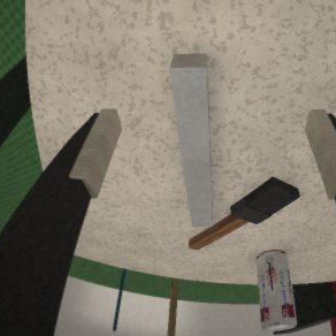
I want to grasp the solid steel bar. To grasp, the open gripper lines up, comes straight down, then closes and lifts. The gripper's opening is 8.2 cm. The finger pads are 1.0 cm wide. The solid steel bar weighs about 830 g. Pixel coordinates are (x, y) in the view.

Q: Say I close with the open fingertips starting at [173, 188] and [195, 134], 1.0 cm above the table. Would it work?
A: No
